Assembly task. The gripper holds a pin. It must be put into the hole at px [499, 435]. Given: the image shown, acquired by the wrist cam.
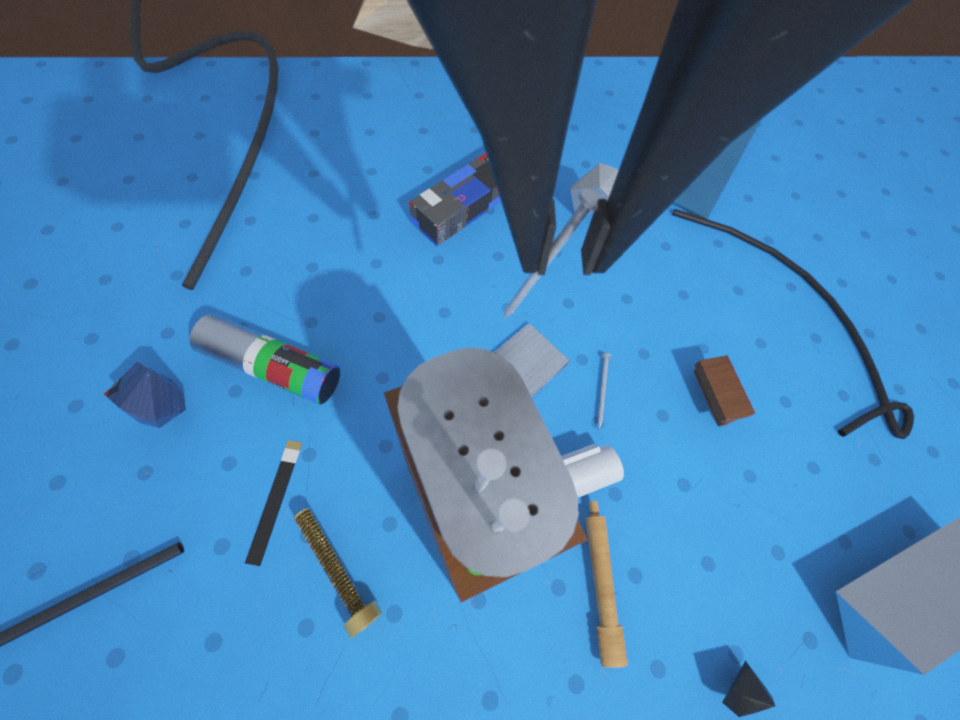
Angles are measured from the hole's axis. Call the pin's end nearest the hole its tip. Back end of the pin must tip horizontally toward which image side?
Left

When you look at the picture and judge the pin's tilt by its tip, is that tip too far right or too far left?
The tip is too far left.

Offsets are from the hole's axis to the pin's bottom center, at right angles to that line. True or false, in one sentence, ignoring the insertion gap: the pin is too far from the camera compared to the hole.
True, it is too far from the camera.

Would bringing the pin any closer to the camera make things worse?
No

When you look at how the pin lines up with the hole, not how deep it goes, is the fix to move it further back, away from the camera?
No

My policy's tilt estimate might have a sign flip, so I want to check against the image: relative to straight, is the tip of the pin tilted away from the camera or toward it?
The tip is tilted toward the camera.
